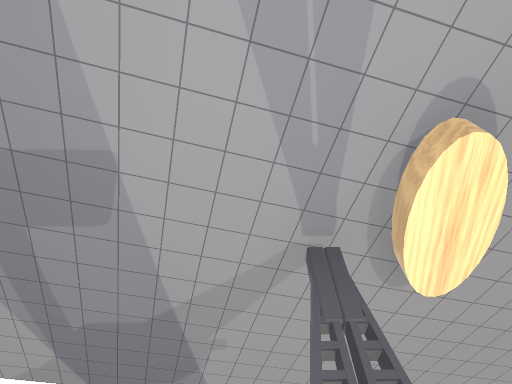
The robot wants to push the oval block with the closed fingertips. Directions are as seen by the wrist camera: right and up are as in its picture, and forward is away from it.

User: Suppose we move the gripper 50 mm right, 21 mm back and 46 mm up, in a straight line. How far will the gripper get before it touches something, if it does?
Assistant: About 31 mm

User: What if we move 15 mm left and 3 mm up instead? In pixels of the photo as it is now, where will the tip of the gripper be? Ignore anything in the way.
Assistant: (290, 247)
